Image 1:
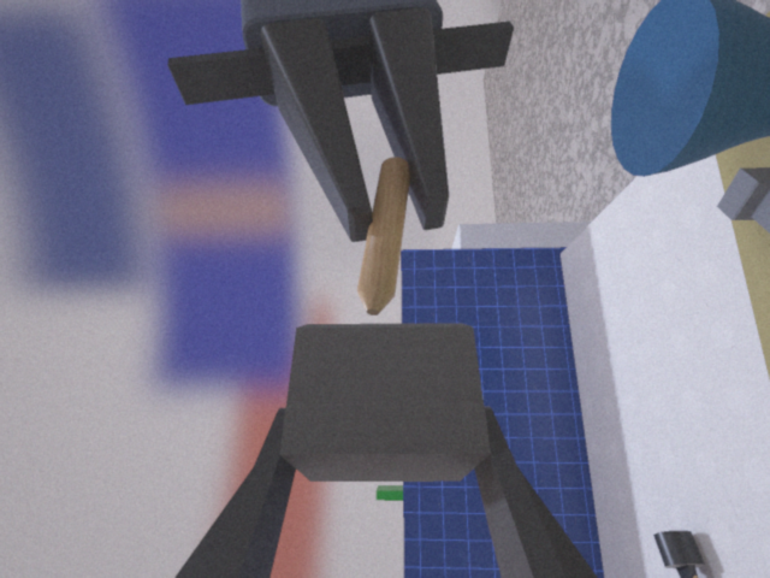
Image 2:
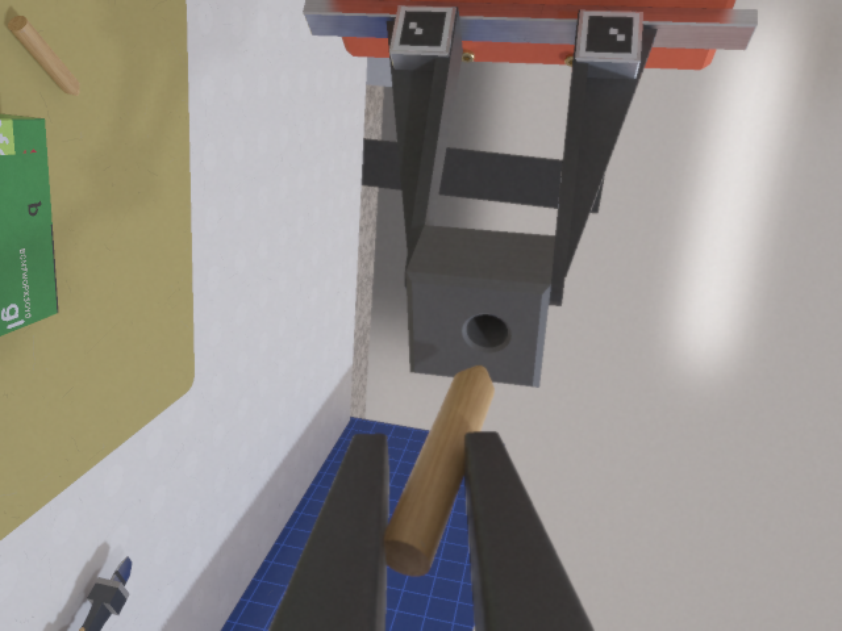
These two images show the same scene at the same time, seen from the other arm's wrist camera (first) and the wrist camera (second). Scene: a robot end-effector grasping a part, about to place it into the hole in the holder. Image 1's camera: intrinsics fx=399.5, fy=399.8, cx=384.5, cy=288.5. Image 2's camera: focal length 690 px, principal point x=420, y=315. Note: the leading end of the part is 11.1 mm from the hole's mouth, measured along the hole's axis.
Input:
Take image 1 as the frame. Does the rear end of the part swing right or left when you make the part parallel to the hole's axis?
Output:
left

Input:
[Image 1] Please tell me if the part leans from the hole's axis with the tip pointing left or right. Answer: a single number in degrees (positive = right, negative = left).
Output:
-7

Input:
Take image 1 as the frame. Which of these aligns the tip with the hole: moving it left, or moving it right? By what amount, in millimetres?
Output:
left, 0.1 mm

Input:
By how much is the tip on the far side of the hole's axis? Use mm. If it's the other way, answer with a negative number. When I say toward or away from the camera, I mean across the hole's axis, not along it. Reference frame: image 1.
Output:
+2.3

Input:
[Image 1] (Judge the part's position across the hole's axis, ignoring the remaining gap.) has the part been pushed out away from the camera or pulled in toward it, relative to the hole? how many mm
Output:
pushed out away from the camera, 2.3 mm

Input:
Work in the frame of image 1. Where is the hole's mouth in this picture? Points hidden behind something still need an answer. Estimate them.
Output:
x=371, y=350

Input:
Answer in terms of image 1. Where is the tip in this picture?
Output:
x=372, y=312

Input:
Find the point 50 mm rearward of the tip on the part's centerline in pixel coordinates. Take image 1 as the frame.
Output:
x=395, y=173

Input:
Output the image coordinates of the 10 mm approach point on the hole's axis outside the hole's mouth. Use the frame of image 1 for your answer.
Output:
x=372, y=311

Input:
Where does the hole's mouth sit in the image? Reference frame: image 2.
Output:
x=486, y=333

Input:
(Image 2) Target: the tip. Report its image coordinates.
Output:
x=480, y=370

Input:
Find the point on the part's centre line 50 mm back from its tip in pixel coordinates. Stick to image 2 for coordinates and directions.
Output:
x=407, y=550

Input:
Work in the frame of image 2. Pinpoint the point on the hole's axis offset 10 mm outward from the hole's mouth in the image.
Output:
x=481, y=359

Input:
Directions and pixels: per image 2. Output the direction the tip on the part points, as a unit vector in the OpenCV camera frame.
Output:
[0.32, -0.57, 0.76]

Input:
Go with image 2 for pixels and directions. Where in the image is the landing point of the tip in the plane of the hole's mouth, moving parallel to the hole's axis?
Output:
x=486, y=341

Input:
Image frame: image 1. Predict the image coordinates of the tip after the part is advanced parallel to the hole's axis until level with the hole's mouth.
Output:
x=372, y=354
